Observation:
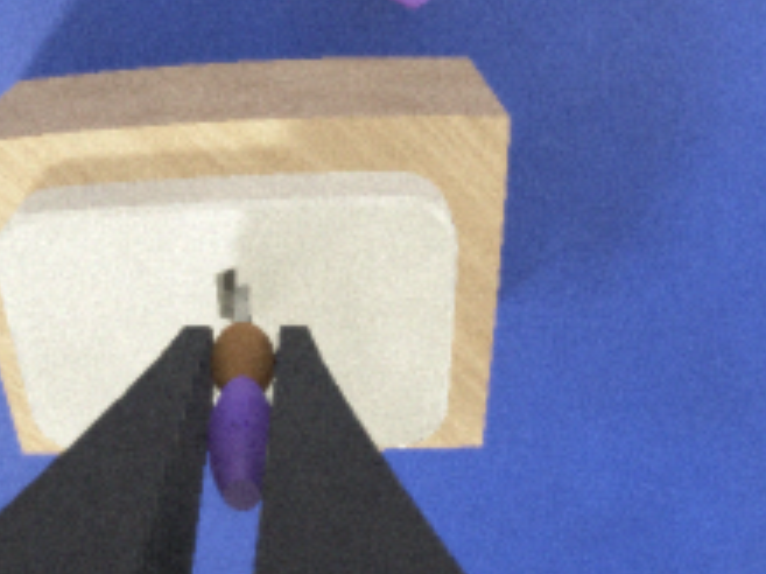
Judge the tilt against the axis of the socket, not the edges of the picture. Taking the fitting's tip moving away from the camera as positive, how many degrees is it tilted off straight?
-3°
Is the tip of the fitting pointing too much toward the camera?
Yes
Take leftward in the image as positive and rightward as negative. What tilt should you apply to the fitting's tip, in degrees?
-4°
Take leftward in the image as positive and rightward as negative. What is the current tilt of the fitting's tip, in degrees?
4°
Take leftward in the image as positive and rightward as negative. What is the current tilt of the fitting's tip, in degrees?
4°
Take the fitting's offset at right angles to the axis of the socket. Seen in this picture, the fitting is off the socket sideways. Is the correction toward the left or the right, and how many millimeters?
Toward the left, 3 mm
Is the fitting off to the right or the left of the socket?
It's off to the right.
